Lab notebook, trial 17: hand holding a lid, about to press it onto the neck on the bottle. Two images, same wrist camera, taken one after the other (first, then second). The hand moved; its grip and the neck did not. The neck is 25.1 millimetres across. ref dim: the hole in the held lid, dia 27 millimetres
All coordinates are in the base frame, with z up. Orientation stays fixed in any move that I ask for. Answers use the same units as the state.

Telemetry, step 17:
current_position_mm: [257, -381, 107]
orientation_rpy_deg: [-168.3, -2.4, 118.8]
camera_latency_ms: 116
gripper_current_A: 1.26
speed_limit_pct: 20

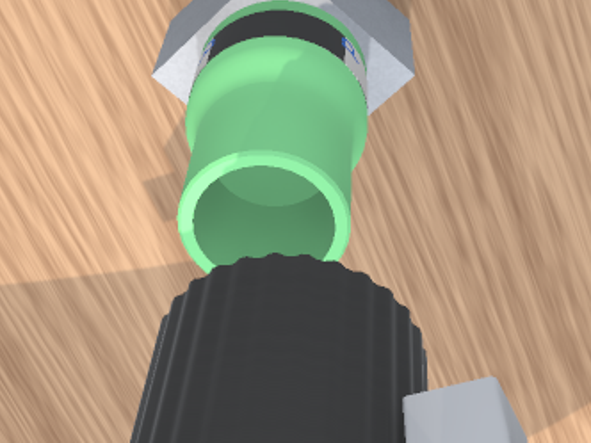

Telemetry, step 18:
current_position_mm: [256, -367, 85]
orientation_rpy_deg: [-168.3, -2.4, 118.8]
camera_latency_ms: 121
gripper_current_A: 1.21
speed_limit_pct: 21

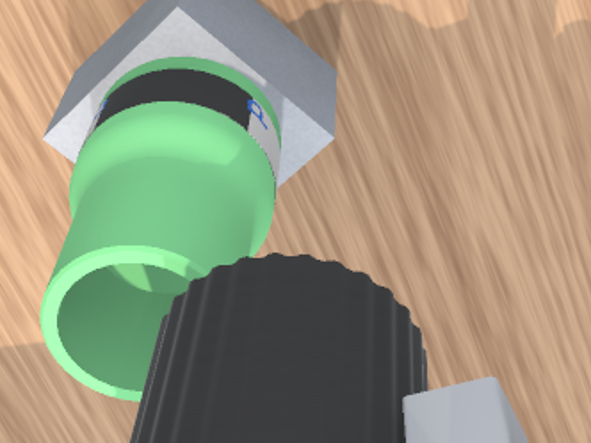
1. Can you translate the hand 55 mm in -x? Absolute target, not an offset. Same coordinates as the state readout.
[201, -367, 85]
